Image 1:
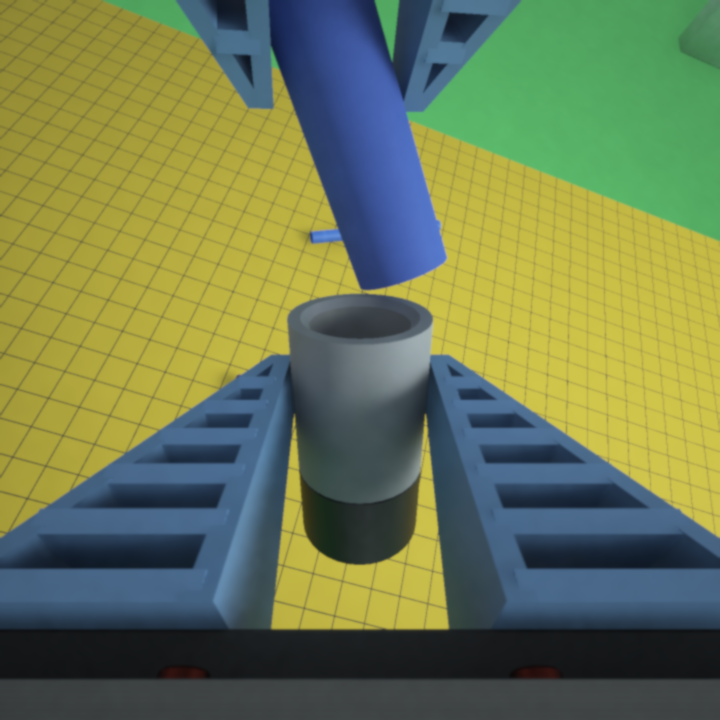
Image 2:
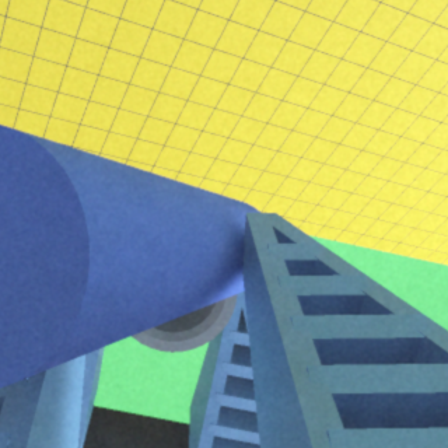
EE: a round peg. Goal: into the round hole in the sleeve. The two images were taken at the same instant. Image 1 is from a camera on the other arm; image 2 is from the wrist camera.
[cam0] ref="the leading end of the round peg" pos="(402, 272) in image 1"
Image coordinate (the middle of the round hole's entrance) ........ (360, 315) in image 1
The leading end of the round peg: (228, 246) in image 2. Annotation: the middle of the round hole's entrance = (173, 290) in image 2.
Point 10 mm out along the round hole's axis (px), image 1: (360, 265)
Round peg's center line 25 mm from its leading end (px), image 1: (364, 154)
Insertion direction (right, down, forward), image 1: [0.00, 0.90, 0.44]
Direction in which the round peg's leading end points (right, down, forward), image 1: [0.34, 0.87, 0.35]
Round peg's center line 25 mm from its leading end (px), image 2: (196, 247)
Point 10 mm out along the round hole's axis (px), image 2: (174, 300)
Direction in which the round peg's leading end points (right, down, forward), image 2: [0.32, 0.05, 0.95]
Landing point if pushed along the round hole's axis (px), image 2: (225, 242)
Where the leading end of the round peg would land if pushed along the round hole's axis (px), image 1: (401, 295)

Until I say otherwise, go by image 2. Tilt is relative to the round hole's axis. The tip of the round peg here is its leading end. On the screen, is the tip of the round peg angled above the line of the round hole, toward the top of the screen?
No

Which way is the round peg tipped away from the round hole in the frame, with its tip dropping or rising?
dropping

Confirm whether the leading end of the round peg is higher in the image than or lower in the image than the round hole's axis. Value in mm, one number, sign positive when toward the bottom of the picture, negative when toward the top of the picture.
-10.9

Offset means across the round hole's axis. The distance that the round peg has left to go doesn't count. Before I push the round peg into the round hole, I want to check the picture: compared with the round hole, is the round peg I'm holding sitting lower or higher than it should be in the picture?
higher

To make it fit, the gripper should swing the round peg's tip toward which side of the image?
Left

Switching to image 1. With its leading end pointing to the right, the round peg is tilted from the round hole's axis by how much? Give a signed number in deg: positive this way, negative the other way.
20

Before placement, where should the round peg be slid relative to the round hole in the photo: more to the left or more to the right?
It should be slid more to the left.

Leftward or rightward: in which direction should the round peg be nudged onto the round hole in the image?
Leftward
